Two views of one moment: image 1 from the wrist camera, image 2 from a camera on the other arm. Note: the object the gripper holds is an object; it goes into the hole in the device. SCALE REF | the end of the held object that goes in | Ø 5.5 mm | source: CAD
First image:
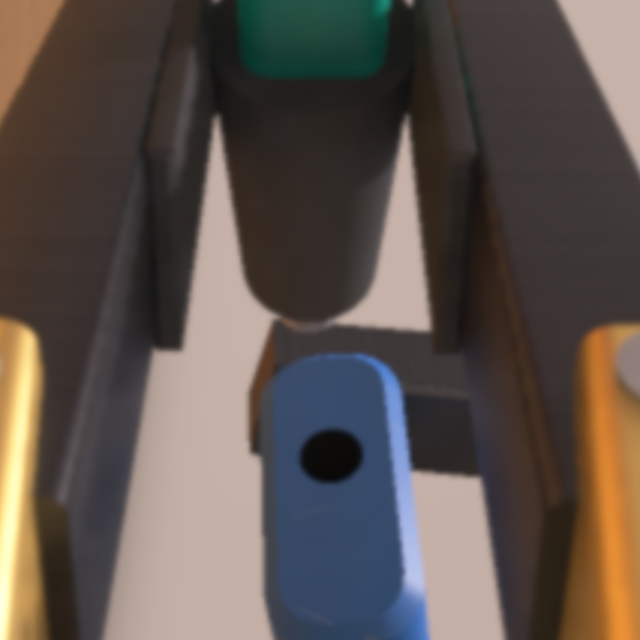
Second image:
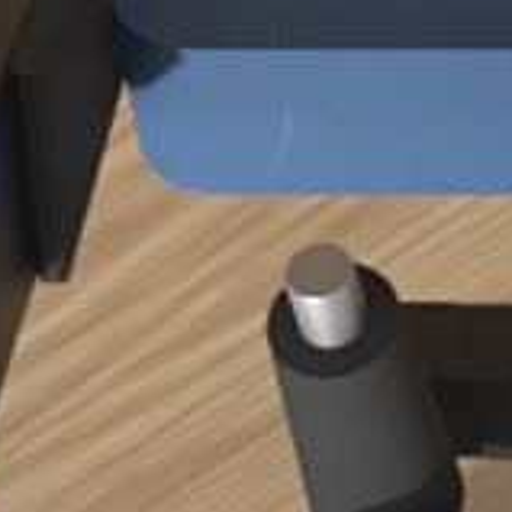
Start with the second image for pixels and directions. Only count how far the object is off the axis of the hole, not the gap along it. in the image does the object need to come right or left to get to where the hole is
right
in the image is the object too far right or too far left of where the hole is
too far left
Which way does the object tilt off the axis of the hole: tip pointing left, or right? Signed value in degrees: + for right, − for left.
-9
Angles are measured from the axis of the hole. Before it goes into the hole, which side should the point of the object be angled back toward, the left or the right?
It should be angled back toward the right.
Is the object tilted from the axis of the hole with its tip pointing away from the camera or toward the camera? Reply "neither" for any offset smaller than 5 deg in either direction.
Away
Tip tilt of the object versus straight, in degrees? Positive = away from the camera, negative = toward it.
+7°
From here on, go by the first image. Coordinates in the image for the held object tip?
(308, 305)
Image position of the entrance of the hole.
(331, 455)
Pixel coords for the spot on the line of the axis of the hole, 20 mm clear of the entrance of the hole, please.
(308, 312)
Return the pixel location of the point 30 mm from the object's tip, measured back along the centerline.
(312, 71)
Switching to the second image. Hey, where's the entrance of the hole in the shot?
(333, 119)
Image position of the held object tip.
(318, 269)
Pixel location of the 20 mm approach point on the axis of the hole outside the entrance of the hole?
(338, 275)
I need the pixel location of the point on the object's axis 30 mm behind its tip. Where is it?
(380, 473)
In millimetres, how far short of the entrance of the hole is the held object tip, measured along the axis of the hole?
19 mm
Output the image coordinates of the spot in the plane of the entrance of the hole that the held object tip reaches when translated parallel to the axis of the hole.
(311, 119)
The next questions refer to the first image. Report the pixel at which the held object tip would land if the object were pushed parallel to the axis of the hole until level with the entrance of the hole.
(330, 441)
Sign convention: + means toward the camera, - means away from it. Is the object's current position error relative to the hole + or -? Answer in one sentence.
The error is -.
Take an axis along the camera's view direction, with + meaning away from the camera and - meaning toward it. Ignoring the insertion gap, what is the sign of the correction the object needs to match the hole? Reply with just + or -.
-
